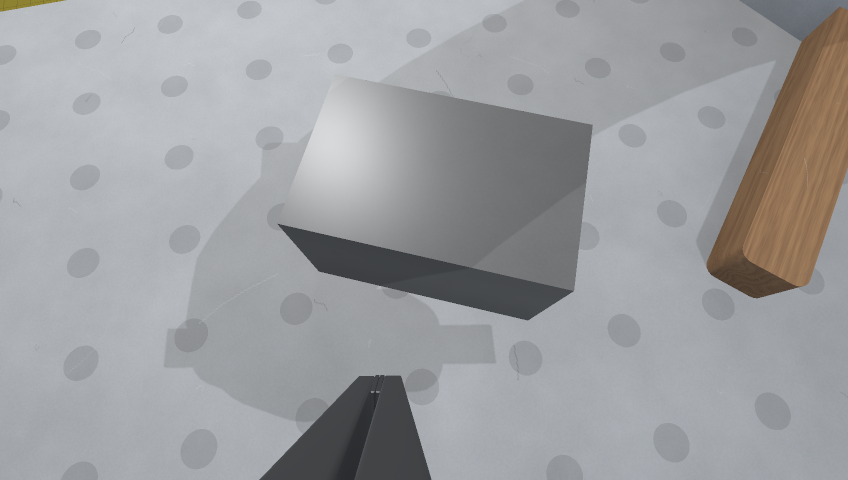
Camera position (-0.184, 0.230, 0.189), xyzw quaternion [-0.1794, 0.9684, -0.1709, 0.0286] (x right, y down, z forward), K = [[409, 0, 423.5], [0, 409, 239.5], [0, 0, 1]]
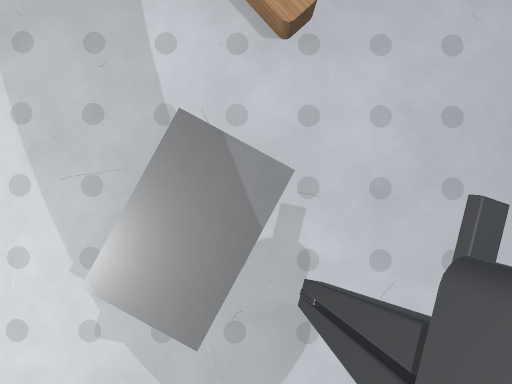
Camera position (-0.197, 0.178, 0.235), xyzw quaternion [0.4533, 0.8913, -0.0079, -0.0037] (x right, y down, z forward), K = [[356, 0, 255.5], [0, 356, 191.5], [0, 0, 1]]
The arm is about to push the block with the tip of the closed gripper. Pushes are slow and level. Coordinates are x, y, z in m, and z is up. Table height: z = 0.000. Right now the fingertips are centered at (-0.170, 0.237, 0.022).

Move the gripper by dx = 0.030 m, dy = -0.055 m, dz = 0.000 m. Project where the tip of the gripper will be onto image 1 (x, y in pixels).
(366, 239)

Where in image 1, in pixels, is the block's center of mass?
(439, 207)

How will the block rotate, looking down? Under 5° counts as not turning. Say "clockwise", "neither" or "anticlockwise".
clockwise

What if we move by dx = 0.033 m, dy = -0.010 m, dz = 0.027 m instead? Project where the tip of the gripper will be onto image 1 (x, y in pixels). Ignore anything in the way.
(293, 326)

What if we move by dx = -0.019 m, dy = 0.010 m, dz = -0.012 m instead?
(417, 435)

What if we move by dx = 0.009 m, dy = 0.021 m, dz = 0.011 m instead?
(329, 443)
